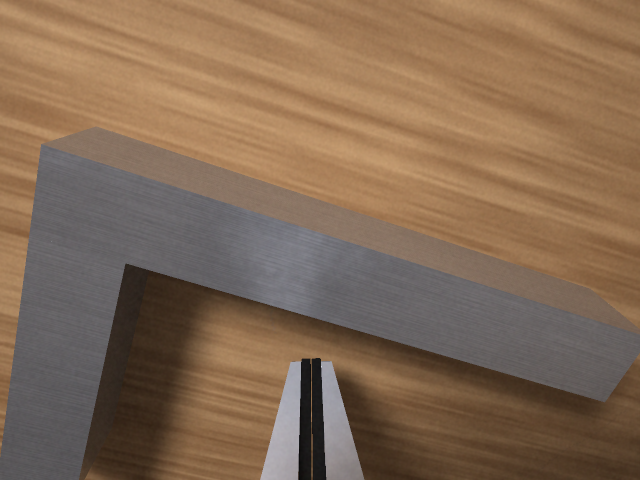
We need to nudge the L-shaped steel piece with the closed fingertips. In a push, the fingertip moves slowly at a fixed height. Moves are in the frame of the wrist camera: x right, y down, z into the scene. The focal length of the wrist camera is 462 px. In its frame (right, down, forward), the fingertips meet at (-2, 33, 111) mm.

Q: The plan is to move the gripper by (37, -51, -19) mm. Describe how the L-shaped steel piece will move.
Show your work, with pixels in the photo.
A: The push goes from (311, 378) to (495, 146).
In the photo, it goes mostly up.
The center of mass is at (256, 296).
The push's line passes right of the center of mass.
Pushing up, right of the center of mass, turns it counterclockwise.
Answer: It slides, and turns counterclockwise by about 35° (seen from above).

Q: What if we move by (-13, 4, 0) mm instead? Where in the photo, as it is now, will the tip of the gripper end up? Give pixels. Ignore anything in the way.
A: (258, 393)
